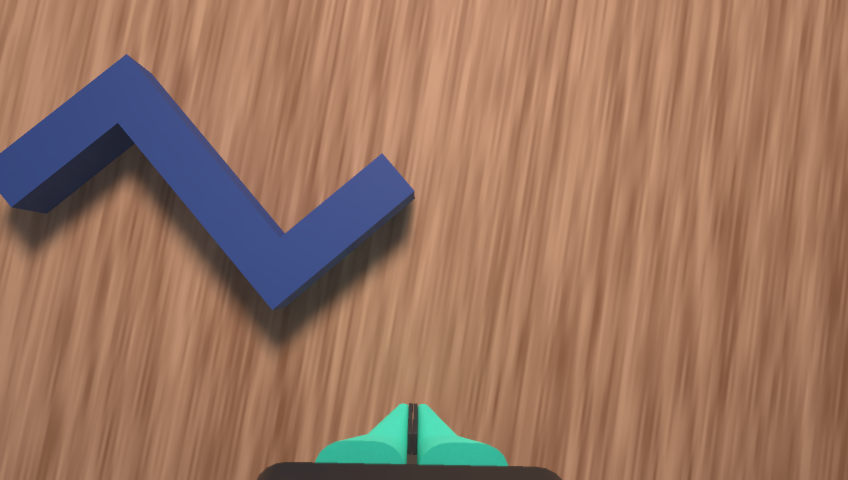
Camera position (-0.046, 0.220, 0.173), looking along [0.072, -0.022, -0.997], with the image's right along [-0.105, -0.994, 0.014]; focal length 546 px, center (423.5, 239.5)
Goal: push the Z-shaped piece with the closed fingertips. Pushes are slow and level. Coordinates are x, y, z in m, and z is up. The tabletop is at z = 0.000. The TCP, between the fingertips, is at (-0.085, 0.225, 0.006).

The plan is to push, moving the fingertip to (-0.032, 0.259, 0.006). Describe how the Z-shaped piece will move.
It slides along with almost no turn.

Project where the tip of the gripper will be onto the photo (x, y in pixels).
(286, 247)
